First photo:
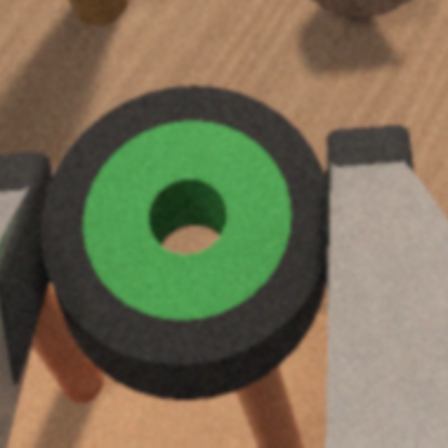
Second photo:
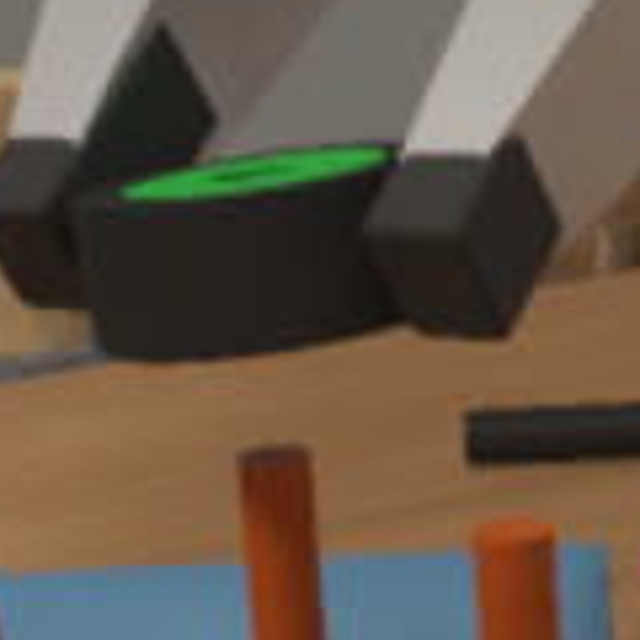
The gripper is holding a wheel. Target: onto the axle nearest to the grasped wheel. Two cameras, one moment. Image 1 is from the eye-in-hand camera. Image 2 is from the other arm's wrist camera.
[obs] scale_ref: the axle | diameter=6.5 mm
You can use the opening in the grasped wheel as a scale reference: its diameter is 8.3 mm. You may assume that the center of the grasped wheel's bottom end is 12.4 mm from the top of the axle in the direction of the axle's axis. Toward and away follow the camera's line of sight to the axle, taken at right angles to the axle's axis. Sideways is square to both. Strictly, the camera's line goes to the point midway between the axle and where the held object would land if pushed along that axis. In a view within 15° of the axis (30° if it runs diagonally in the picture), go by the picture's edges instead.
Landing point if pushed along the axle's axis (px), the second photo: (290, 466)
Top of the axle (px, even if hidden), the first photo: (237, 320)
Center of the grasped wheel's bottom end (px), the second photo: (278, 324)
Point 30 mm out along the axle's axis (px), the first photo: (202, 219)
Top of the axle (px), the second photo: (273, 454)
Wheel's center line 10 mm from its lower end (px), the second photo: (260, 207)
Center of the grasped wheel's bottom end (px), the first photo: (193, 261)
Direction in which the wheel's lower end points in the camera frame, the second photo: [0.14, 0.97, 0.20]

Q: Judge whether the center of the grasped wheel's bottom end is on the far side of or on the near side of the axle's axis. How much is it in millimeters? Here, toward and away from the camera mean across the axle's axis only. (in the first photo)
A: Far side, 3.6 mm
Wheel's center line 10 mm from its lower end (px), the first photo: (189, 226)

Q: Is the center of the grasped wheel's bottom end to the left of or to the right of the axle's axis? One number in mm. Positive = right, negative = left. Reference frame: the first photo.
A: -2.4

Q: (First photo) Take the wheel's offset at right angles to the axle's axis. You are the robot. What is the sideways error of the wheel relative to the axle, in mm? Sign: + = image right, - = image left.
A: -2.4 mm
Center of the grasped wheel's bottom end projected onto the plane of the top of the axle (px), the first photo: (208, 300)
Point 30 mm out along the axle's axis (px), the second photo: (245, 110)

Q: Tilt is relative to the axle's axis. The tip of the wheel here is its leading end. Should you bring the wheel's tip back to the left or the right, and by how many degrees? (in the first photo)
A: The right, 5°

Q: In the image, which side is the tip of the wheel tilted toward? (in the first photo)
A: Left
